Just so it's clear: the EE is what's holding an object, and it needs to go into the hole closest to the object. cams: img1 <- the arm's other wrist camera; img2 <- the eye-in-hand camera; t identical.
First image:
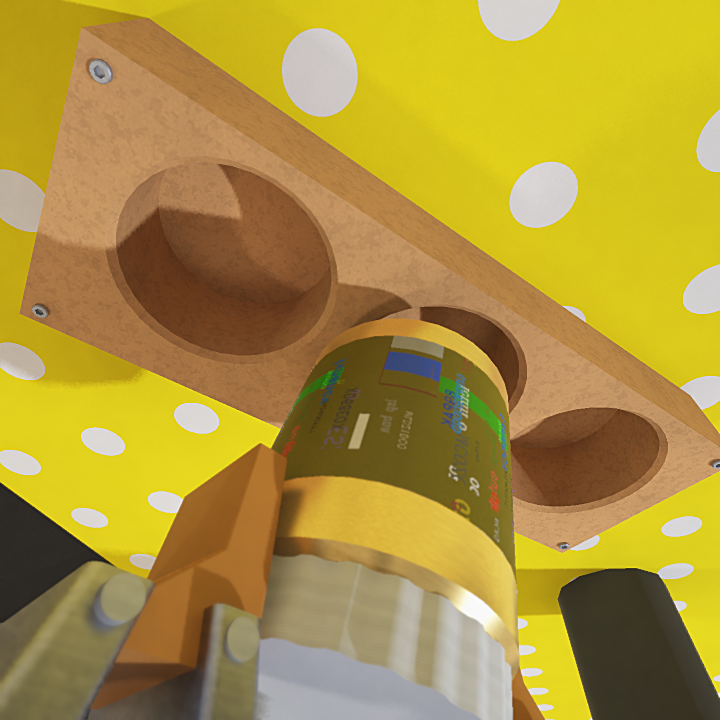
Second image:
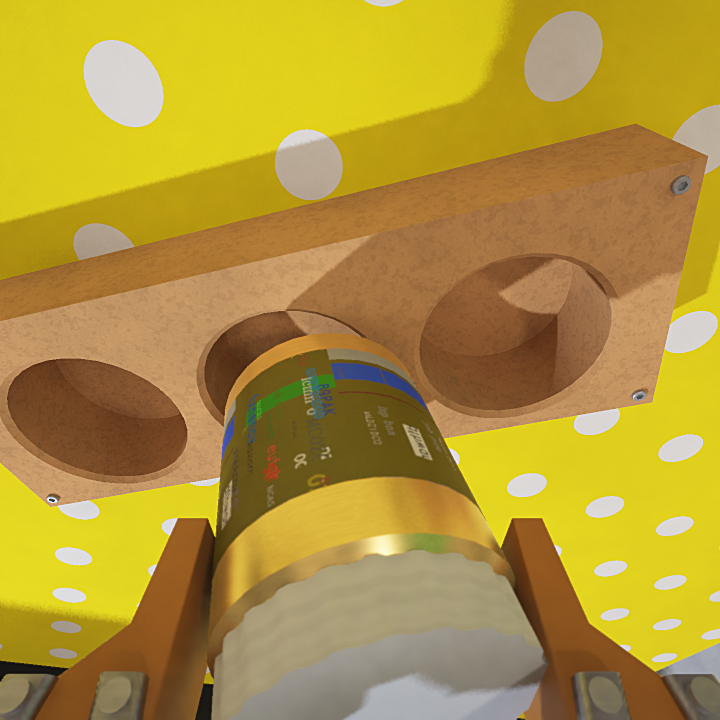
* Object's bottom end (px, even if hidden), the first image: [406, 399]
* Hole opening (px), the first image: [427, 386]
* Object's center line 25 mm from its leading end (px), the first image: [392, 461]
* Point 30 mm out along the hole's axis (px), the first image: [436, 458]
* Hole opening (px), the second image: [294, 389]
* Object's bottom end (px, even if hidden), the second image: [323, 413]
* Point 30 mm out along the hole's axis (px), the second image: [285, 461]
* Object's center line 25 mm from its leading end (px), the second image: [335, 471]
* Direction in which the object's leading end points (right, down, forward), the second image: [-0.20, -0.52, 0.83]
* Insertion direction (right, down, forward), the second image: [-0.03, -0.62, 0.78]
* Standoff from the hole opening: 12.8 mm
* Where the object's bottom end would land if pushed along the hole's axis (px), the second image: [324, 385]
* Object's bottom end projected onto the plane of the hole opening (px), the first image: [404, 371]

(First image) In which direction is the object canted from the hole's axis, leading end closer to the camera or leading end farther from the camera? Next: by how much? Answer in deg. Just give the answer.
5° farther

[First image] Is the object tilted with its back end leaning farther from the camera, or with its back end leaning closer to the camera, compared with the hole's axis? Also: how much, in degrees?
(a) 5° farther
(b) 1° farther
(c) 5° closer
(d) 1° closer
c

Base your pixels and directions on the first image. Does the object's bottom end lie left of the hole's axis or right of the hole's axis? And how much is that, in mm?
7.1 mm left

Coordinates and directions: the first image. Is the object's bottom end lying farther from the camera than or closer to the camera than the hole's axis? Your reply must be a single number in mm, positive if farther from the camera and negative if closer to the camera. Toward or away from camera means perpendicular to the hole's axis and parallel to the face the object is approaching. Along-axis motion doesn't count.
-7.3

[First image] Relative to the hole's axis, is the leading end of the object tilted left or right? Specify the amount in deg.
11° right

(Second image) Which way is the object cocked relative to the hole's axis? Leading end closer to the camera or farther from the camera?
Farther

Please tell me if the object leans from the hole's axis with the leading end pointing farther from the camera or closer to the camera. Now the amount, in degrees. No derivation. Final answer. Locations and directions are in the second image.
8° farther
